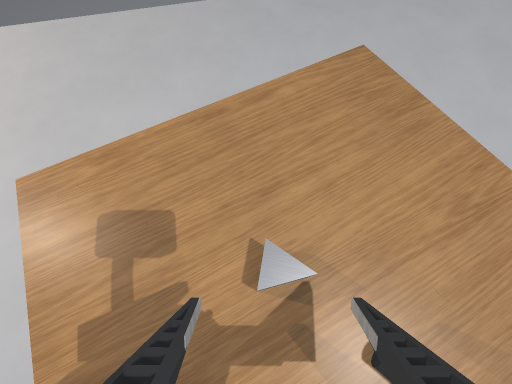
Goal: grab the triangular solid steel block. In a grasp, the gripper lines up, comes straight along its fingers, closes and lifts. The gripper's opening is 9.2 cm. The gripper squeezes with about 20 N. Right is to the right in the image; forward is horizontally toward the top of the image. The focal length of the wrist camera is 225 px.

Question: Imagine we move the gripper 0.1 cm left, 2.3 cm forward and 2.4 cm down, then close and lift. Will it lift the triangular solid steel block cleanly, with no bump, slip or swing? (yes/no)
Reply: yes

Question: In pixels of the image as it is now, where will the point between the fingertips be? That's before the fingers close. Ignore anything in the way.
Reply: (271, 268)

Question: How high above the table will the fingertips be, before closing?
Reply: 2.2 cm
